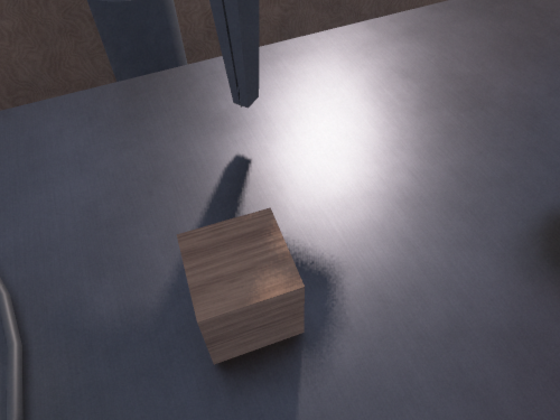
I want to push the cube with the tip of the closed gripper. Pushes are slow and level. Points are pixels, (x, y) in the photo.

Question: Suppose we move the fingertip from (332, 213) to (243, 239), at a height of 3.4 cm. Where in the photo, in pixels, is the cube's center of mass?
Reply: (242, 285)

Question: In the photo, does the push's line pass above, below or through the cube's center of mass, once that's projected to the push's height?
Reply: Above it

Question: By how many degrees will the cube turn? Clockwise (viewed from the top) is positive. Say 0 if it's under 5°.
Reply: -32
